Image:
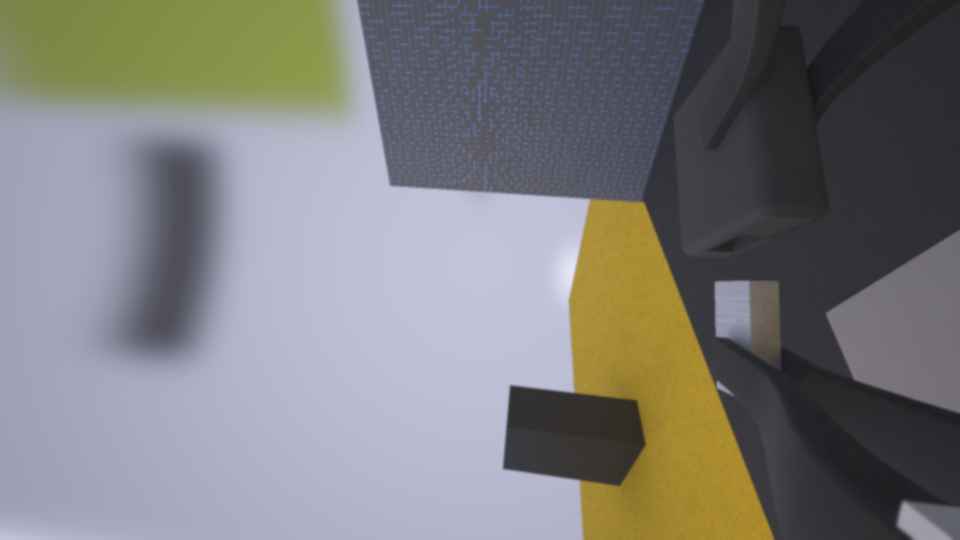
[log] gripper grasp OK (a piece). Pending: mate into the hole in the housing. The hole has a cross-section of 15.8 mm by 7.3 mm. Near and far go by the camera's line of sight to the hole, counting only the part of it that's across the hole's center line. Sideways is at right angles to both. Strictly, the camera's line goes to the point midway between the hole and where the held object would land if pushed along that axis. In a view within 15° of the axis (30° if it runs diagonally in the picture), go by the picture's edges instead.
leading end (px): (744, 281)
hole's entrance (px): (736, 244)
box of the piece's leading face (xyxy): [714, 280, 778, 282]
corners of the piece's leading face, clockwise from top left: (714, 281), (749, 280), (778, 281), (739, 282)
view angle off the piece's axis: 88.4 deg
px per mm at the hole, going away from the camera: 1.0
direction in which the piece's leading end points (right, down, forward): [0.03, -1.00, 0.07]
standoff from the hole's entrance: 11.0 mm
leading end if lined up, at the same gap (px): (739, 283)

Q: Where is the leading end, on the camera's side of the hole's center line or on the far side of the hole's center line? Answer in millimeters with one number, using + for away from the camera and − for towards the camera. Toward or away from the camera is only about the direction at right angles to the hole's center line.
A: -2.7

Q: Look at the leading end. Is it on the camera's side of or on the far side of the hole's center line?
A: camera's side

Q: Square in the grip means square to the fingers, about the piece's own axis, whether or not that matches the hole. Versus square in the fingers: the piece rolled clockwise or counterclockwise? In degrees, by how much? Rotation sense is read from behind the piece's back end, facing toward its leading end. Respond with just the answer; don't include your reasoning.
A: 0.4 deg clockwise

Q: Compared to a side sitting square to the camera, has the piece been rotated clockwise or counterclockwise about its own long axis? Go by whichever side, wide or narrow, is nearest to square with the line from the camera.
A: clockwise

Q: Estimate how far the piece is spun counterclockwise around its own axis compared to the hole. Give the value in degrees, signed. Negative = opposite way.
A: 1.3

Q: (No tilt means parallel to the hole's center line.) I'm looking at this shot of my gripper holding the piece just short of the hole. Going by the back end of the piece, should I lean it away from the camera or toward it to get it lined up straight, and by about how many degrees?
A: Toward the camera, 9.0°

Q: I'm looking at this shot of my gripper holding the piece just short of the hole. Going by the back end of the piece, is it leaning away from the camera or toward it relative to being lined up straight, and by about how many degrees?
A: Away from the camera, 9.0°

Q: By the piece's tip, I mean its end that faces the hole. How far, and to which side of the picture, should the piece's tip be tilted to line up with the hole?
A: 3.6° to the left

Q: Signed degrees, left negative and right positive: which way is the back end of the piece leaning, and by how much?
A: -3.6°
